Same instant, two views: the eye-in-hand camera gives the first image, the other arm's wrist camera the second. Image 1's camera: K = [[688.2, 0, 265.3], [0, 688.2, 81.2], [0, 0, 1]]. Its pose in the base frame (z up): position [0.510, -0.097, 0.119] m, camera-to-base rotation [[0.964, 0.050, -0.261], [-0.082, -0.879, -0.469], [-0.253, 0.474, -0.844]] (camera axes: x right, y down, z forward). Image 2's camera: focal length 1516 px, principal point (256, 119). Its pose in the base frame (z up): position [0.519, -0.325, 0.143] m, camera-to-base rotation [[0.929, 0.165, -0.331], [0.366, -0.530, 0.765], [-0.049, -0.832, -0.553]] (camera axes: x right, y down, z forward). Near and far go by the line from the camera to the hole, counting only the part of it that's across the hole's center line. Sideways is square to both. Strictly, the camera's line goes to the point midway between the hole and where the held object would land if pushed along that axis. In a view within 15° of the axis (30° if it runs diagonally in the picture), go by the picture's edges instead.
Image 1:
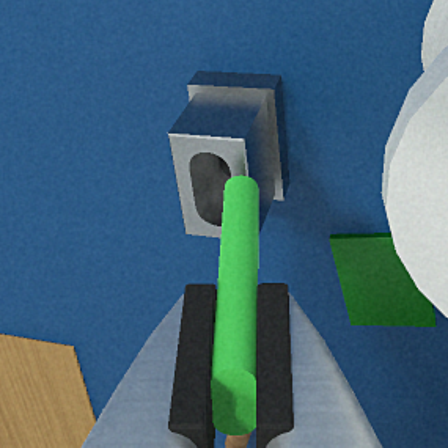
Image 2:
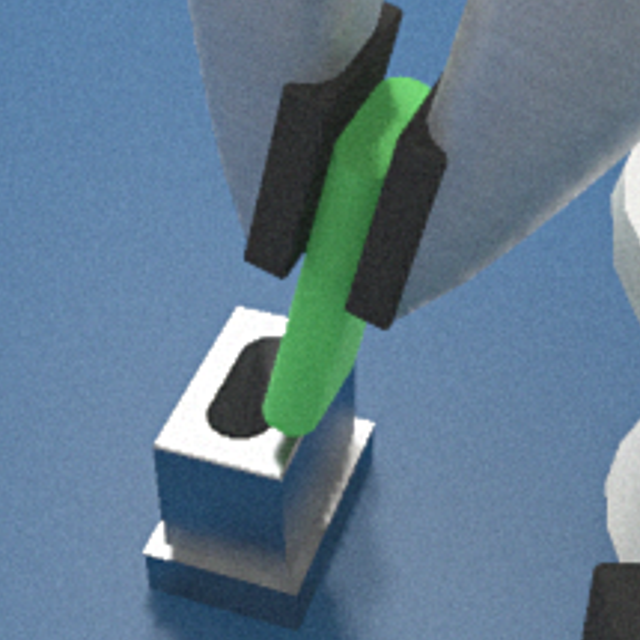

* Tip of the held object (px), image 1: (241, 207)
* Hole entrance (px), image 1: (212, 190)
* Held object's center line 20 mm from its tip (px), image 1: (239, 278)
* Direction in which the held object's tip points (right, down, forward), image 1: [0.00, -0.53, 0.85]
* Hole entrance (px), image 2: (257, 385)
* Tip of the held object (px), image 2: (309, 383)
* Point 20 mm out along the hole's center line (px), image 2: (249, 268)
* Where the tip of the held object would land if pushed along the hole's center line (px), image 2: (310, 404)
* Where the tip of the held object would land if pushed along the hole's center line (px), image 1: (246, 197)
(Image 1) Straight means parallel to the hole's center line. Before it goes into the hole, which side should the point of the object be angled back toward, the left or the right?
It should be angled back toward the right.
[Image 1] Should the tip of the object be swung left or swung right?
It should be swung right.
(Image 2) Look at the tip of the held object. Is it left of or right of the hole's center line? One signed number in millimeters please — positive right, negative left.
6.8
